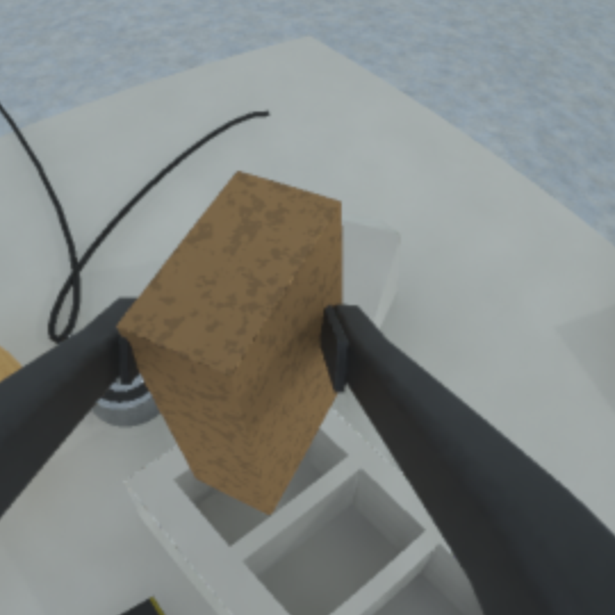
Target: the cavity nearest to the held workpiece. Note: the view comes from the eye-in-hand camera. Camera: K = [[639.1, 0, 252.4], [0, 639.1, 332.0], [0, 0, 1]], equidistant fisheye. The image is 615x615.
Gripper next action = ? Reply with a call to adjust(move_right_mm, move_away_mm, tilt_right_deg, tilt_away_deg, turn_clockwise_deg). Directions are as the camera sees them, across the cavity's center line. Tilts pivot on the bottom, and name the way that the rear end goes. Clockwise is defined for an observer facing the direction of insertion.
adjust(-2.9, 3.1, 5, 6, 22)
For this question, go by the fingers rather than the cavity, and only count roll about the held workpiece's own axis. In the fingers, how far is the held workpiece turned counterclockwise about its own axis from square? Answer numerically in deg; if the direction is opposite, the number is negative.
-27.6
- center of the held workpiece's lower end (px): (270, 432)
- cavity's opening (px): (261, 468)
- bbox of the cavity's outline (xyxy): [173, 398, 348, 546]
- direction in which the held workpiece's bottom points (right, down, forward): [0.11, 0.55, 0.83]
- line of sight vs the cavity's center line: 27.2°
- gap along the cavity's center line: 29.0 mm
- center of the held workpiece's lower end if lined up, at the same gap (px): (260, 424)
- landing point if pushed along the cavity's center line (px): (270, 476)
